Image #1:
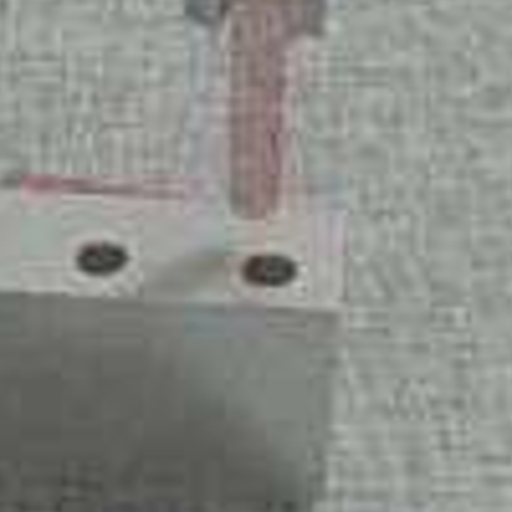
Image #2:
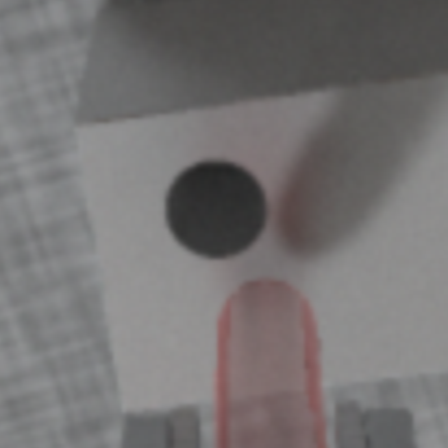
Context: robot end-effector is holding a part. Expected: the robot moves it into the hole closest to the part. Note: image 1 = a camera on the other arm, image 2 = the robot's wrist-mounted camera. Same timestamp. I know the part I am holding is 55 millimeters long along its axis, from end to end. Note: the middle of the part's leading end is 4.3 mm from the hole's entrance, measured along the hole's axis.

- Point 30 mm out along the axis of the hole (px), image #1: [274, 110]
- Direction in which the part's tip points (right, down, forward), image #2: [0.09, -0.22, 0.97]
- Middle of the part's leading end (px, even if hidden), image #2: [267, 311]

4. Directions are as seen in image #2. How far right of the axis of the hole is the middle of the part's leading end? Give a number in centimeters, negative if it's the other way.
0.4

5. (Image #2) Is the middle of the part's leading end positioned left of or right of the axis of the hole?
Right
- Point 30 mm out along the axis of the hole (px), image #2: [215, 333]
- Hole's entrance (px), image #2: [215, 209]

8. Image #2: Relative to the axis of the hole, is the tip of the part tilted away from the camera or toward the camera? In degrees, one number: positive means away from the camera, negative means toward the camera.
0.0

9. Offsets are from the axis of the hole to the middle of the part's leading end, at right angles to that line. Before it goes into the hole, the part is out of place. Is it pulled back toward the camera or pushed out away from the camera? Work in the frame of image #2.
Pushed out

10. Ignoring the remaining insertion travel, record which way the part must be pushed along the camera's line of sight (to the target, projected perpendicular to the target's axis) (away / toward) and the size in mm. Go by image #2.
Toward, 8 mm
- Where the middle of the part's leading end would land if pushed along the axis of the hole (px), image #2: [266, 294]
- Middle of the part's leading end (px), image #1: [252, 215]
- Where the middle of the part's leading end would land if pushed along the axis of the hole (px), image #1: [252, 237]
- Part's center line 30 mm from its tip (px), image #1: [259, 55]
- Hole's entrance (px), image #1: [268, 270]
